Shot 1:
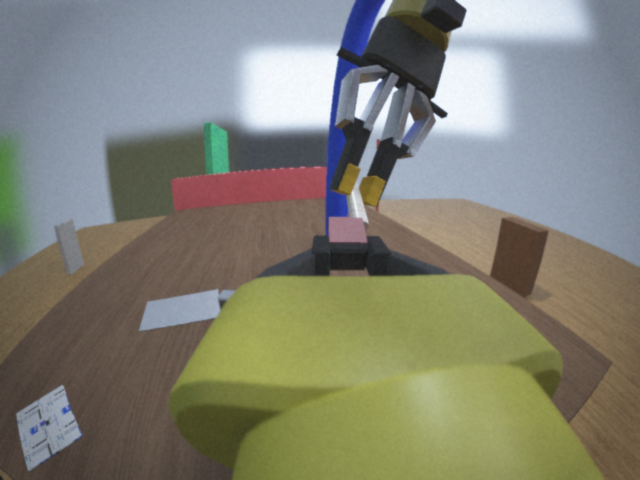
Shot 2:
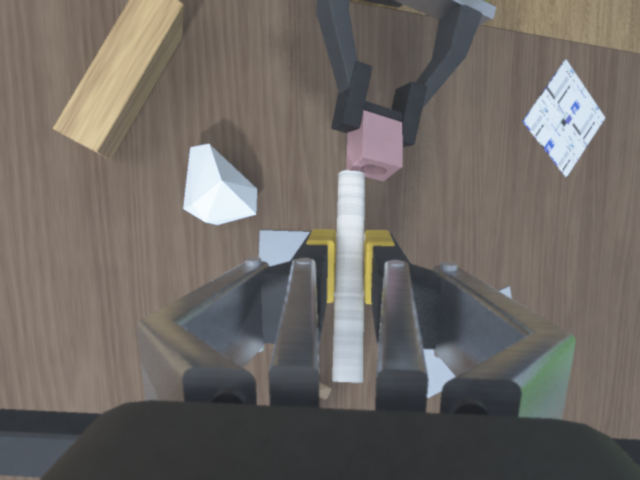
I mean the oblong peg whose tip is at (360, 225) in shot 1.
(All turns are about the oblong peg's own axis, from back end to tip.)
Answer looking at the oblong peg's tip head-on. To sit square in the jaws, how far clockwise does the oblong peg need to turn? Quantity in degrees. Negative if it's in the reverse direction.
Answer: 9
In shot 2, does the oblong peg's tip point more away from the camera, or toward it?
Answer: away
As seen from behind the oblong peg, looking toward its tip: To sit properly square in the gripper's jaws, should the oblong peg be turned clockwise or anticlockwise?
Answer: anticlockwise
